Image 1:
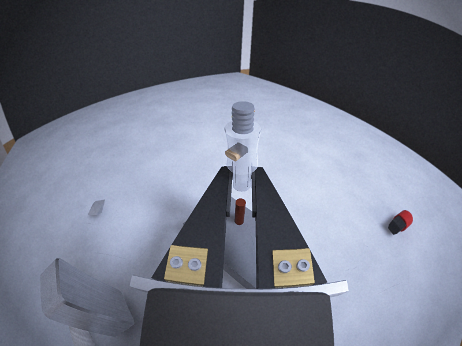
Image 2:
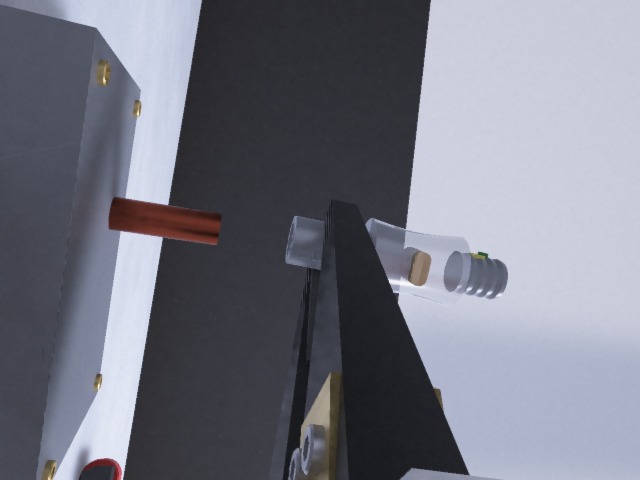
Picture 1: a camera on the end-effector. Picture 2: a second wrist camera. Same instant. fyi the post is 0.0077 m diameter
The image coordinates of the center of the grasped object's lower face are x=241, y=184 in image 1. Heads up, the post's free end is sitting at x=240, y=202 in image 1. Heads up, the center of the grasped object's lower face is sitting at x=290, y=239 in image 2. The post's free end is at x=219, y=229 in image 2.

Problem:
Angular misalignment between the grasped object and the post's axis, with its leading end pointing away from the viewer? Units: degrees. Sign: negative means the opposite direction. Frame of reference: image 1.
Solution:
6
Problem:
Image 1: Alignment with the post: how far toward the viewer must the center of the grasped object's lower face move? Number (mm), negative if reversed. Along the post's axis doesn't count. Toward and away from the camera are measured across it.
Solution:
0.1
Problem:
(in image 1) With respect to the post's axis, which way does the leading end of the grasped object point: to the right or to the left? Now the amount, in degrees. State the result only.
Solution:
2 degrees right
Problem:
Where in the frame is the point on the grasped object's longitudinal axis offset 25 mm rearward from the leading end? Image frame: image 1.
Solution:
x=242, y=156
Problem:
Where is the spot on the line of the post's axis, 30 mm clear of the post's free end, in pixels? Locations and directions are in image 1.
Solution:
x=243, y=170
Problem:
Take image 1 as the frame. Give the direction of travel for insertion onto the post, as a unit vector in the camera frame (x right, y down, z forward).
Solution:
[-0.04, 0.77, 0.64]
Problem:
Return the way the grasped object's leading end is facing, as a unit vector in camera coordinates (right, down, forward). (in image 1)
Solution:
[0.00, 0.70, 0.71]
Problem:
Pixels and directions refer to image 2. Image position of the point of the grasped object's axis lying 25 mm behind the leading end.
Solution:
x=385, y=257
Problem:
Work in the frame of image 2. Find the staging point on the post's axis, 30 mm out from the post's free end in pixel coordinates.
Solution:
x=337, y=247
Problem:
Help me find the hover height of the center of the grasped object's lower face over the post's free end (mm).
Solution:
17.5
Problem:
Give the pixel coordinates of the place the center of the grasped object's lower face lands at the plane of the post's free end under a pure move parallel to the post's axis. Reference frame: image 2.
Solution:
x=219, y=228
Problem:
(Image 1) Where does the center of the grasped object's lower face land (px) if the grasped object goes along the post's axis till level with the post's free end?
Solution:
x=240, y=202
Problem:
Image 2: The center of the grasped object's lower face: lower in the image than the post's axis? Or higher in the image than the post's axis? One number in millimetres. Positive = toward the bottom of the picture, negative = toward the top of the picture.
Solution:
-0.3
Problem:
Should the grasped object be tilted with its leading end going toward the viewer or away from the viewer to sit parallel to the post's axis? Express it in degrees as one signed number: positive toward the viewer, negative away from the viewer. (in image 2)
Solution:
6
